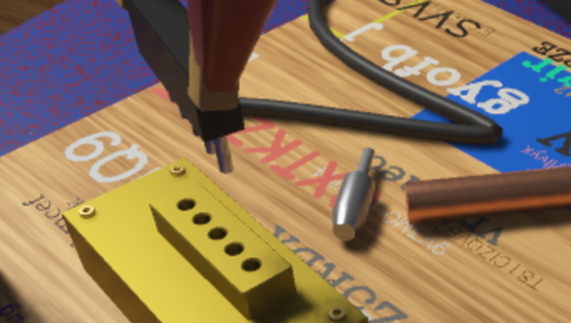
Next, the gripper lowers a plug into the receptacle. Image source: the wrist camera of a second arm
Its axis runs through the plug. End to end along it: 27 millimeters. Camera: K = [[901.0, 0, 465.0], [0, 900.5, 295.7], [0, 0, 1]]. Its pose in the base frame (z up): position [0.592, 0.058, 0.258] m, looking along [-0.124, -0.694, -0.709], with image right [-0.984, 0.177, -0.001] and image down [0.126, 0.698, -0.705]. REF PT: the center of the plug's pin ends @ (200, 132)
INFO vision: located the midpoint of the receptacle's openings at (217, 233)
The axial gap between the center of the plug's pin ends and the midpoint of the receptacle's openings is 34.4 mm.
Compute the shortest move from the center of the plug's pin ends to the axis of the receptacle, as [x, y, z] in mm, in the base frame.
[2.7, -4.9, 0.0]

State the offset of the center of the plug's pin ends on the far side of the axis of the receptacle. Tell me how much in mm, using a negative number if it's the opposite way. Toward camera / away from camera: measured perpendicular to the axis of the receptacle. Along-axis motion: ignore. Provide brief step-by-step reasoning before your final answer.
Lower end at (200, 132), receptacle at (217, 233)
Gap along the axis ≈ 34.4 mm
Pushed straight in, it lands at (228, 244)
Its miss has a component of 13.2 px nearer to the camera
Scale that way ≈ 2.5 px/mm
Offset = 13.2 / 2.5 = 5.3 mm
So: -5.3

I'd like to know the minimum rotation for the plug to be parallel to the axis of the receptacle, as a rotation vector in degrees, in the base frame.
[1, 1, 0]

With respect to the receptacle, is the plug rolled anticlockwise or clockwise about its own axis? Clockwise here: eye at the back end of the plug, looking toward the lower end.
Clockwise

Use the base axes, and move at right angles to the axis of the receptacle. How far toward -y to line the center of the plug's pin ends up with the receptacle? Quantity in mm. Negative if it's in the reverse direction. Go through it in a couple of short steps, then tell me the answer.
Move to the right ≈ -1.8 mm, along [-0.99, -0.17, 0.00]
Move further from the camera ≈ 5.3 mm, along [0.17, -0.99, 0.00]
y: -1.8 × -0.17 + 5.3 × -0.99 = -4.9 mm
So: +4.9

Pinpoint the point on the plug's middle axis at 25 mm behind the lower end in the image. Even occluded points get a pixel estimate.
(176, 33)

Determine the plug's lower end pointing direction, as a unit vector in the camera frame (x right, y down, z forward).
[-0.01, 0.70, 0.72]

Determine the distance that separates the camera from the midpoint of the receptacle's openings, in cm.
24.3 cm

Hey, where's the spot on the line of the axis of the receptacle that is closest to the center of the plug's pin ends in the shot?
(188, 121)
